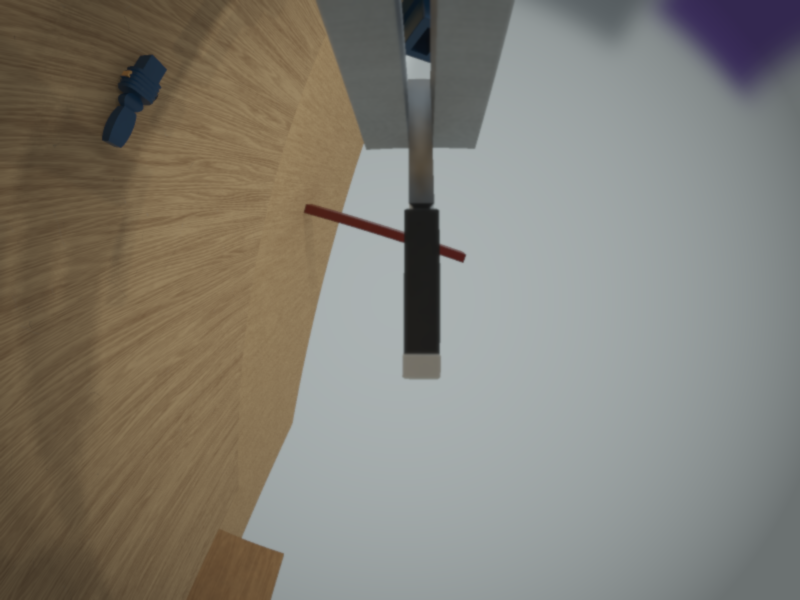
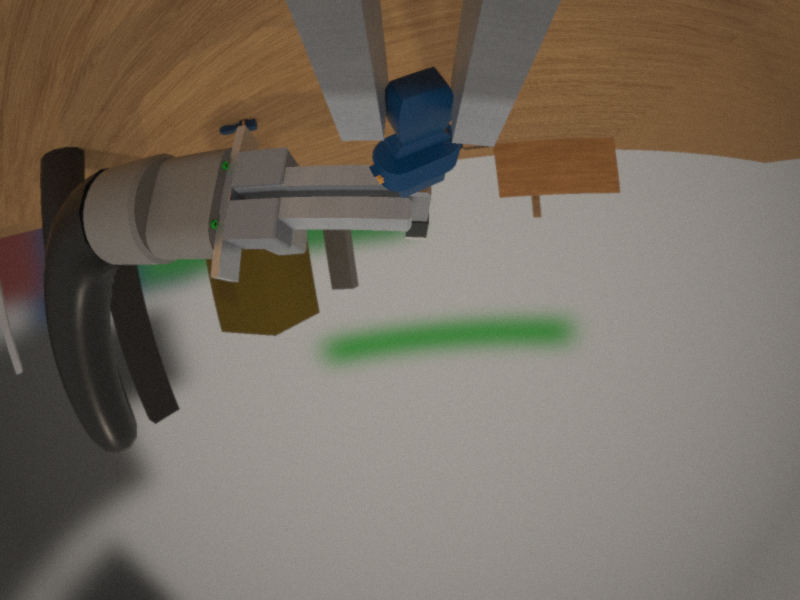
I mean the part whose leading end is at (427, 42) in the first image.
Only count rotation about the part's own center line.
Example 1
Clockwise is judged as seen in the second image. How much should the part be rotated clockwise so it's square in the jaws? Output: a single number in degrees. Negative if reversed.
29
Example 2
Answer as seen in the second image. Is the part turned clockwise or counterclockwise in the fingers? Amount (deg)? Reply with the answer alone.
counterclockwise, 29°
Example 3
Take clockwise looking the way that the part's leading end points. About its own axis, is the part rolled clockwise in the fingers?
no
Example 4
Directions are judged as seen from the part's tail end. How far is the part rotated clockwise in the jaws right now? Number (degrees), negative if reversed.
-29
